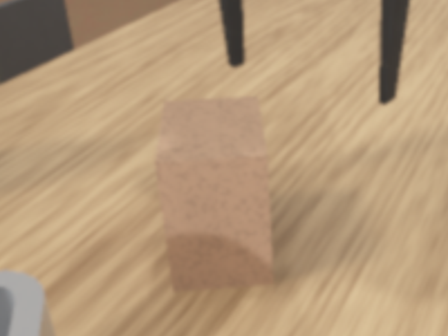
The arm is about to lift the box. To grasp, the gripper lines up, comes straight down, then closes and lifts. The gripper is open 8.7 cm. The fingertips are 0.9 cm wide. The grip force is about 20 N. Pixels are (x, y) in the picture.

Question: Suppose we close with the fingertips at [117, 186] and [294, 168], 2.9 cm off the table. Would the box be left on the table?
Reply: No
